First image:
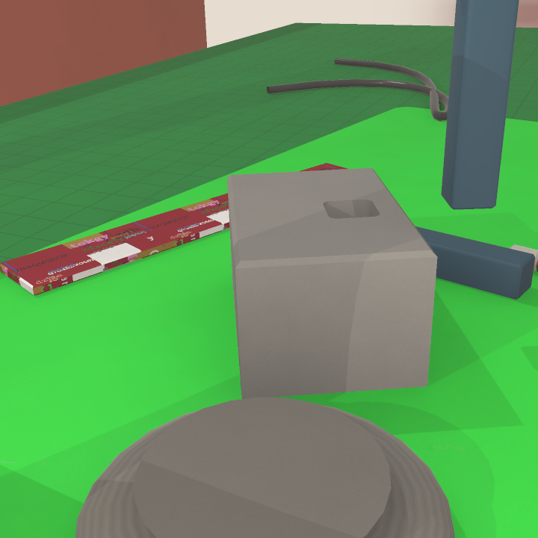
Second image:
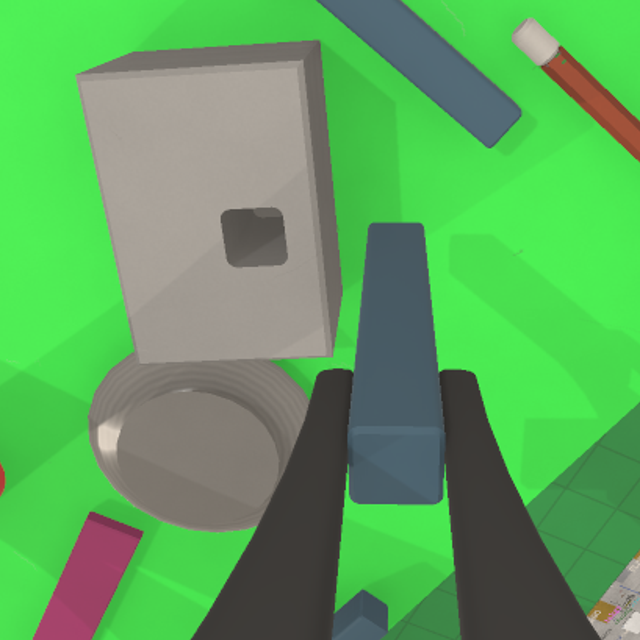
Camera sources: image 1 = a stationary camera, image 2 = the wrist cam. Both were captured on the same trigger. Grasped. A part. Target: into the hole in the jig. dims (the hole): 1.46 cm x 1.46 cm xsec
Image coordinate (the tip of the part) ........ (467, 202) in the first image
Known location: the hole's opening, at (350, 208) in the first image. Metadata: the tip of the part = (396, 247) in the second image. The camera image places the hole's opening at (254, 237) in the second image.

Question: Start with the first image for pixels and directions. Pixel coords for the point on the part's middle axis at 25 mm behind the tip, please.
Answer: (476, 114)

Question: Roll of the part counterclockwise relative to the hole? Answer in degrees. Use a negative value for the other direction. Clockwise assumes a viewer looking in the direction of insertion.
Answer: -3

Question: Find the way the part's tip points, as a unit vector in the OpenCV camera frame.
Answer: [0.03, 0.91, 0.42]

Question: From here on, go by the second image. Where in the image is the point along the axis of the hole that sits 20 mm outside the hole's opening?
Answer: (237, 272)

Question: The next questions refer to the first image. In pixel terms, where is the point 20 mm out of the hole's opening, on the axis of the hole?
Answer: (352, 139)

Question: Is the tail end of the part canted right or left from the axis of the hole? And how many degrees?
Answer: 0°

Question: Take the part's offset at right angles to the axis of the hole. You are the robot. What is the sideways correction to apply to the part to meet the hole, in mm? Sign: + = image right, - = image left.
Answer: -32.5 mm

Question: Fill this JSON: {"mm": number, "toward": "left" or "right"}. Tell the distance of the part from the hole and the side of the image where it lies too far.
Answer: {"mm": 32.5, "toward": "right"}

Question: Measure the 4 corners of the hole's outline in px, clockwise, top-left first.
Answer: (321, 201), (370, 198), (381, 216), (329, 219)

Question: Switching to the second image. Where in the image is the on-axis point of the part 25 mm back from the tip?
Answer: (396, 294)

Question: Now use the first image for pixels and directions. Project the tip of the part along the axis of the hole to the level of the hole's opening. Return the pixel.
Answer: (467, 206)

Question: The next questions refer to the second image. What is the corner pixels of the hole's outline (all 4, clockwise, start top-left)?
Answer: (218, 210), (282, 206), (288, 264), (227, 268)

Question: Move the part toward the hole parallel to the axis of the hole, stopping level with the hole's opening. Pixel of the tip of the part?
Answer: (396, 244)
